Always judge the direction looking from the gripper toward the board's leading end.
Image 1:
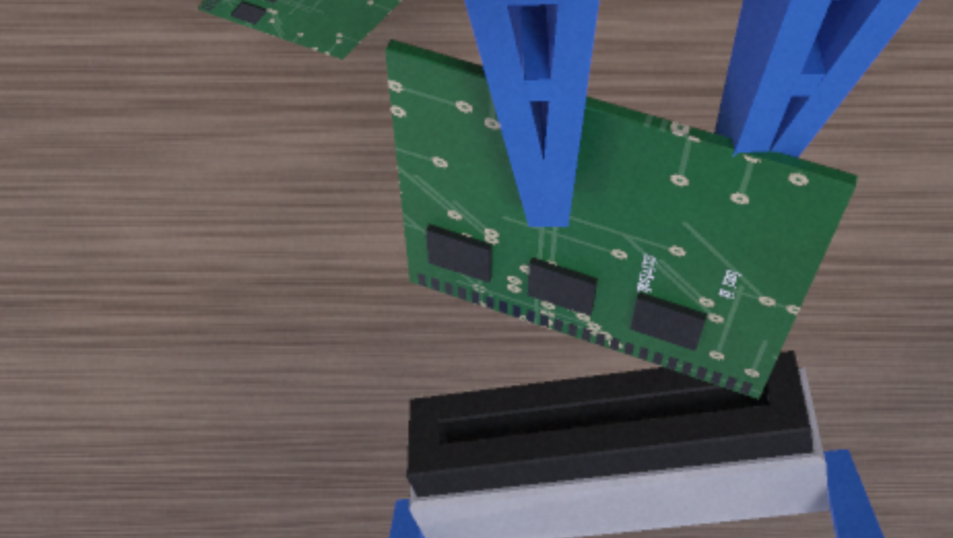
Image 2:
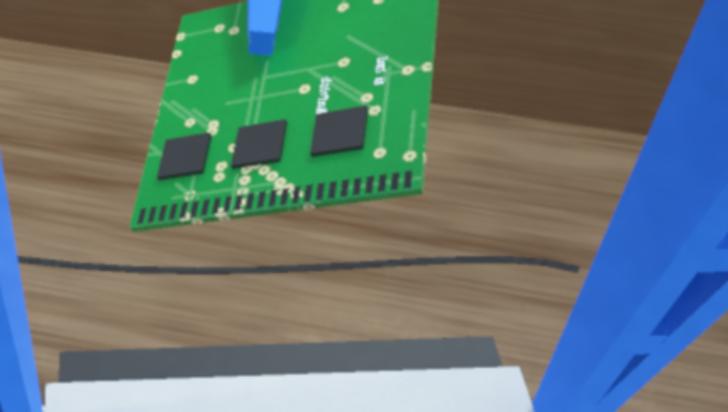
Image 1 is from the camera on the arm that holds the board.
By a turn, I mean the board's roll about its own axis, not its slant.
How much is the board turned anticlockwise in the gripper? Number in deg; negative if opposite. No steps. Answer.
-22
